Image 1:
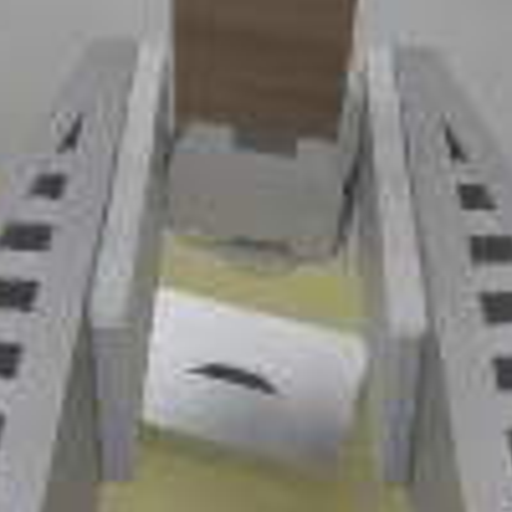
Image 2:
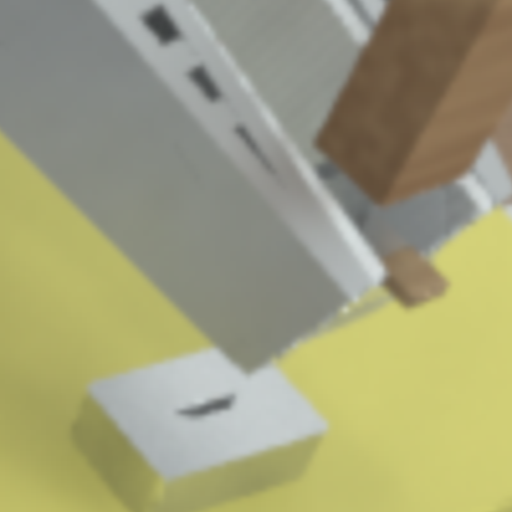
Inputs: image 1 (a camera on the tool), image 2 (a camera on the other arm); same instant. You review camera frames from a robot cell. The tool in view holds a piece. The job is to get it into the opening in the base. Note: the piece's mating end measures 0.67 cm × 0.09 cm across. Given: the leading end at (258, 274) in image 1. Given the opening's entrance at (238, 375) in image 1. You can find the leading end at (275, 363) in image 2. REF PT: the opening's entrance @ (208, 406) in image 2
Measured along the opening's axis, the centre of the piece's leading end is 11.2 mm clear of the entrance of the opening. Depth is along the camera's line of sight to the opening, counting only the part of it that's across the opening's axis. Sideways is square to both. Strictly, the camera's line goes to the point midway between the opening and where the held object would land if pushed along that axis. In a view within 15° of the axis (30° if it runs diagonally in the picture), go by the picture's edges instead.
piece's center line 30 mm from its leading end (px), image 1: (266, 57)
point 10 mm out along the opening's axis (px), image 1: (238, 330)
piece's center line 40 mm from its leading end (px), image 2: (455, 45)
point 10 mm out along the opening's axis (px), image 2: (240, 335)
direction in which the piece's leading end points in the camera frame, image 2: [-0.26, 0.64, 0.73]
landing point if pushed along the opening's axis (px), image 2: (238, 443)
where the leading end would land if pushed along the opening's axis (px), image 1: (257, 328)

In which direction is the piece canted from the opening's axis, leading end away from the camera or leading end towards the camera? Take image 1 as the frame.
towards

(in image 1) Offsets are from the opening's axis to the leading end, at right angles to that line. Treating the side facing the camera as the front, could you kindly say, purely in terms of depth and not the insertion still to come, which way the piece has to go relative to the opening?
Toward the front

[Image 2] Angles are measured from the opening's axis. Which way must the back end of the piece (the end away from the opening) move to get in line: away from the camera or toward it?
Away from the camera
